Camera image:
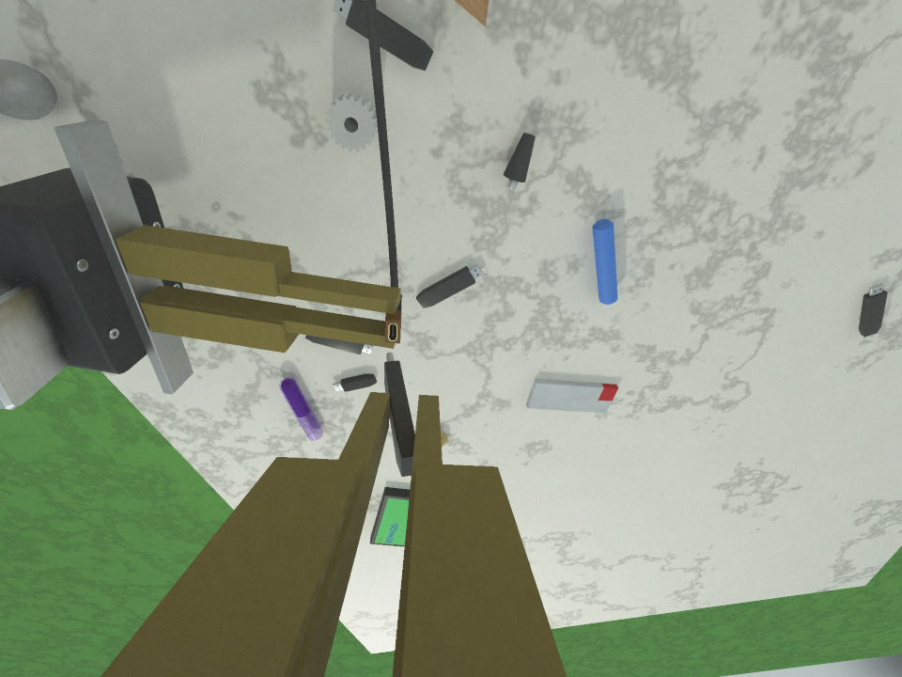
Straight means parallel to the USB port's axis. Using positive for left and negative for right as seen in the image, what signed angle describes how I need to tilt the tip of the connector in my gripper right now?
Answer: -9°

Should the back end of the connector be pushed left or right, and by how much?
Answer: Left, 9°

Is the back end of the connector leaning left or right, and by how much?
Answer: Right, 9°

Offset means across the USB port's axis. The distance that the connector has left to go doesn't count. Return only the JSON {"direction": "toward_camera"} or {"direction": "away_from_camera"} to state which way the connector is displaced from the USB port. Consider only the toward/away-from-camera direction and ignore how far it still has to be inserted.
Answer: {"direction": "toward_camera"}

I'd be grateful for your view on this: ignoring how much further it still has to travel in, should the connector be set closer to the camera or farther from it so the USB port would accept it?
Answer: farther

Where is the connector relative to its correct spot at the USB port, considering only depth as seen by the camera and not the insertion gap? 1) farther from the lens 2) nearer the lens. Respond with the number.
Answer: 2
